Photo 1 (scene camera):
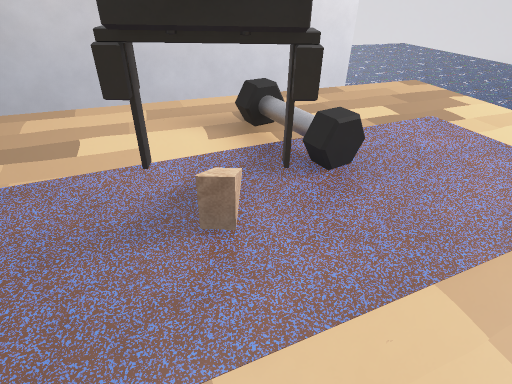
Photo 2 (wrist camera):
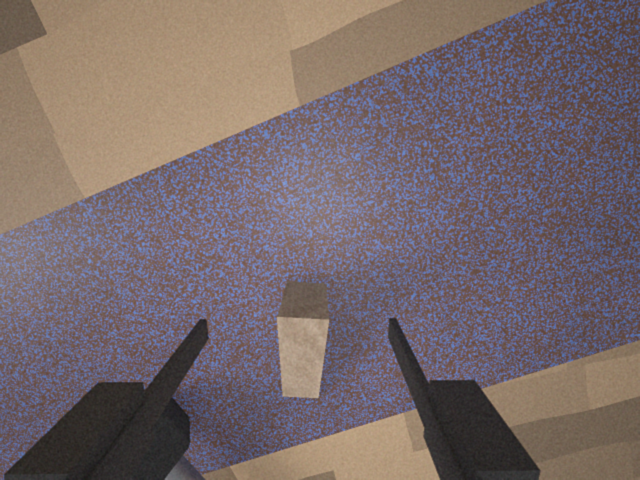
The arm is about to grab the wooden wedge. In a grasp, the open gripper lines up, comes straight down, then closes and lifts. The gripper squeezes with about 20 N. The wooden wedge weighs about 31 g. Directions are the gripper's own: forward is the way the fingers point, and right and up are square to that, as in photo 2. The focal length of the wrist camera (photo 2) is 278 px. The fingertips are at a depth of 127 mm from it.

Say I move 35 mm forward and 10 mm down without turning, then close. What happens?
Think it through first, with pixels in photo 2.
Open fingertips: [233, 309] and [372, 308]
Their height above the table: 16 mm
Way in: clear.
The fingers overlap it by 26 mm from their tips.
Width at the pads: 25 mm
Once gripped, the pads press on it head-on.
Weight: about 31 g
Center of mass: [303, 338], 21 mm horizontally from the middle of where it's gripped
The pads can hold that.
Answer: It's held firmly, and lifts cleanly.

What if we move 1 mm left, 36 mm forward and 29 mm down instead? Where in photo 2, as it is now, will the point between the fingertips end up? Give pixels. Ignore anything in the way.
[301, 337]

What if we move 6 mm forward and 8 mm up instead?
[298, 304]
